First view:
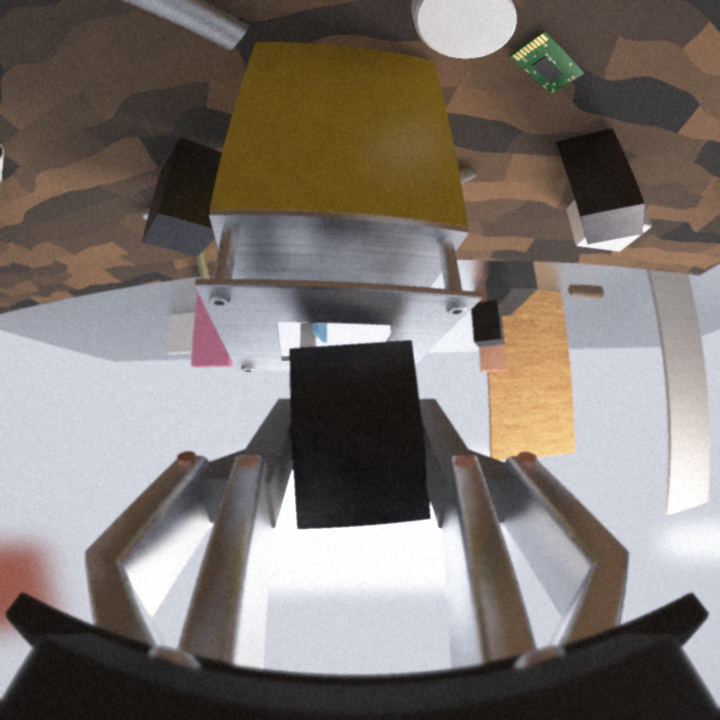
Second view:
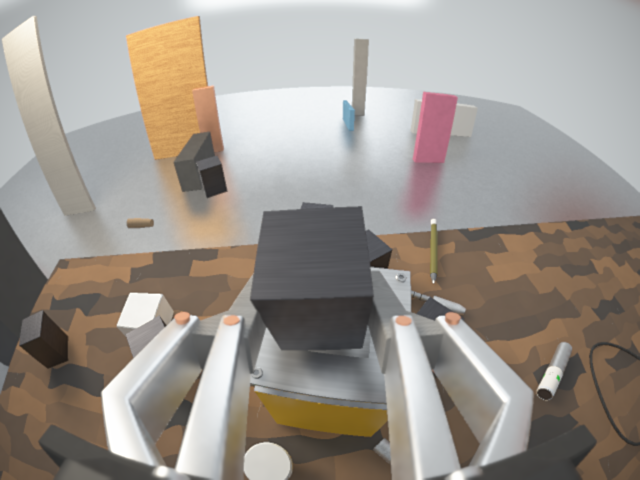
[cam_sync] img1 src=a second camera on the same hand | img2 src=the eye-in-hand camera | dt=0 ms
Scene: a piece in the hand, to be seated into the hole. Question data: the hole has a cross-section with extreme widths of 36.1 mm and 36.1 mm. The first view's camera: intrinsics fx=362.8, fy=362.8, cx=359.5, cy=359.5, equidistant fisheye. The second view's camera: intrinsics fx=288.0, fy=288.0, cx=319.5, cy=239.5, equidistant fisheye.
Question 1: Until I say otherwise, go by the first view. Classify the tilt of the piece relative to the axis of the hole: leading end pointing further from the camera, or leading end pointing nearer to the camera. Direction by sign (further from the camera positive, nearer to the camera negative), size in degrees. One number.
1
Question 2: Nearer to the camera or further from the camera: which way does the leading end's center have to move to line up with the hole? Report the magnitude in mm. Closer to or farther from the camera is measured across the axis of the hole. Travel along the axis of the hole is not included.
further, 0.9 mm
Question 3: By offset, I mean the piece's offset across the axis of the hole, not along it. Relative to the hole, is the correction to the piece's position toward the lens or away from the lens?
Away from the lens
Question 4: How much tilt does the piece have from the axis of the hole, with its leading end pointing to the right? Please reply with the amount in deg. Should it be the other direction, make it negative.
-2
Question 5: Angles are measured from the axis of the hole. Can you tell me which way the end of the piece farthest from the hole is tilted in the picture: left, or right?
Right
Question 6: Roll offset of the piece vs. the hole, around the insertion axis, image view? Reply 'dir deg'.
ccw 9
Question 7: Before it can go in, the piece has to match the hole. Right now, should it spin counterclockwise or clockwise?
clockwise
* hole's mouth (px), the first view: (333, 345)
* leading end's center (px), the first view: (351, 363)
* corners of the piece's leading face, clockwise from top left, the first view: (289, 347), (411, 339), (398, 374), (305, 380)
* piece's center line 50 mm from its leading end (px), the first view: (363, 519)
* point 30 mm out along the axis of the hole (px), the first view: (334, 435)
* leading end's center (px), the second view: (321, 313)
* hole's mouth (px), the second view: (334, 318)
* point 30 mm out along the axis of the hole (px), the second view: (335, 286)
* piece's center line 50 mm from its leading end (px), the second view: (311, 248)
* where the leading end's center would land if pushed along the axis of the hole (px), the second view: (321, 319)
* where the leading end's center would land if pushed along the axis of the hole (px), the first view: (350, 344)
